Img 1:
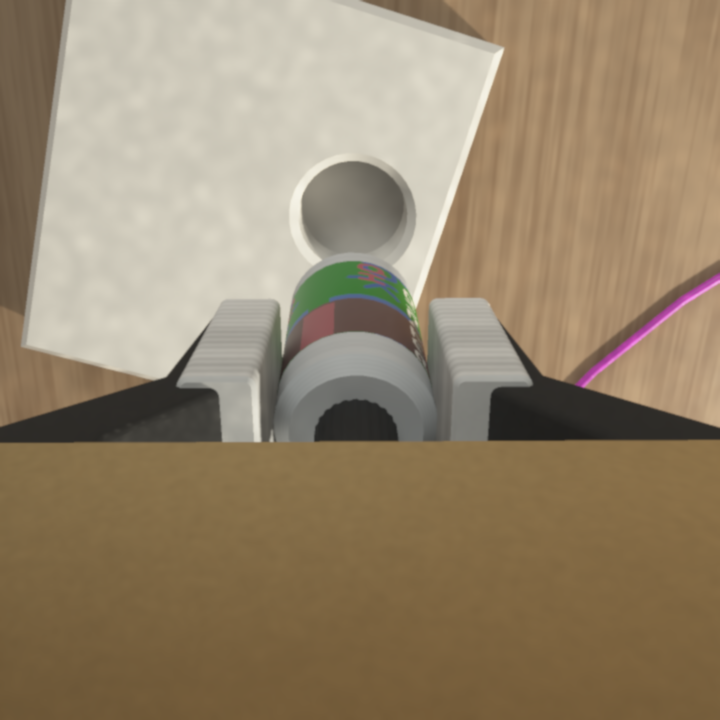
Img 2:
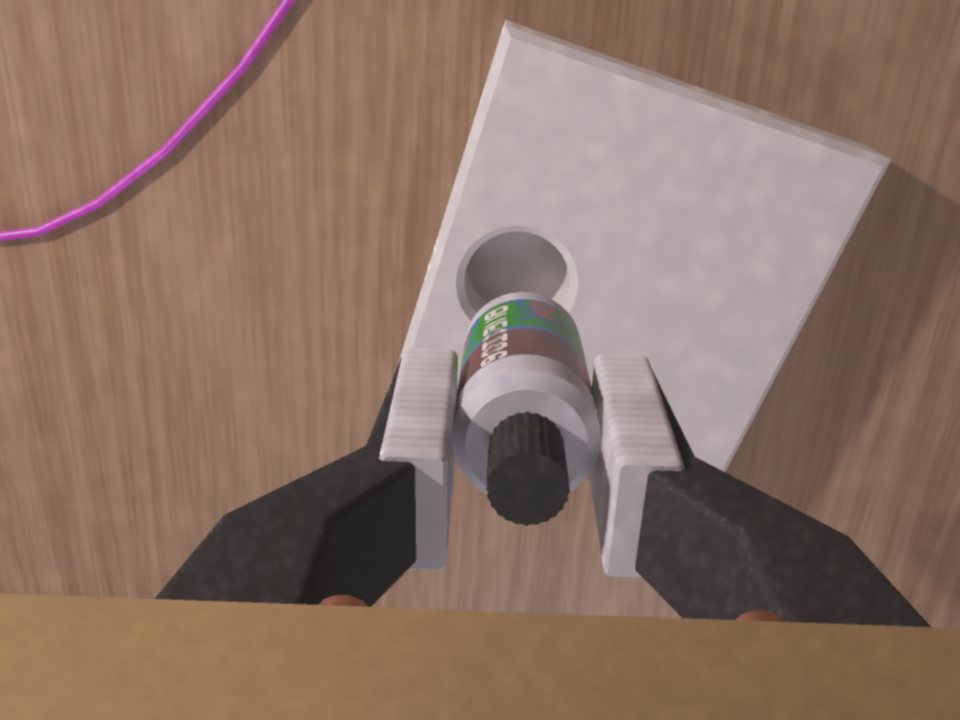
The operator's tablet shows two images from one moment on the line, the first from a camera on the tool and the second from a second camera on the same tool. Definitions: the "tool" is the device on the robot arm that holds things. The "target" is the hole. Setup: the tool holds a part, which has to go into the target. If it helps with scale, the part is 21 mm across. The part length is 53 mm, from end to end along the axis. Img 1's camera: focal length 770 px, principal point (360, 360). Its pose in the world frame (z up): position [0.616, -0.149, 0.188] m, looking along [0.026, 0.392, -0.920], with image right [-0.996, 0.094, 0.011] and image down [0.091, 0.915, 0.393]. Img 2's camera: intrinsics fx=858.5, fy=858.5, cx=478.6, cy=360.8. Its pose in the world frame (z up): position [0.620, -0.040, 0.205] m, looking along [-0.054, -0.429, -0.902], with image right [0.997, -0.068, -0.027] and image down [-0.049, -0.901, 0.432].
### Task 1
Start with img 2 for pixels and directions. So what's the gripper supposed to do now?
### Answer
Tilt the part's tail end 4° away from the camera, pivoting on its leading end. Move the part 0.52 cm away from the camera. Then slide it straight in.
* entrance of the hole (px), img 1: (352, 218)
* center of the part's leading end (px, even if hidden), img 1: (352, 306)
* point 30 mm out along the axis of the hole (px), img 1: (353, 254)
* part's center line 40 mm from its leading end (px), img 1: (355, 431)
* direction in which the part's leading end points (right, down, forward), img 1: [-0.02, -0.46, 0.89]
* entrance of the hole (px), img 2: (516, 284)
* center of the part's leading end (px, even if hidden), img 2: (522, 344)
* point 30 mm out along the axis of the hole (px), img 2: (518, 337)
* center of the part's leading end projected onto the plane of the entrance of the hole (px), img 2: (518, 263)
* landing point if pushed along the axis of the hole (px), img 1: (351, 241)
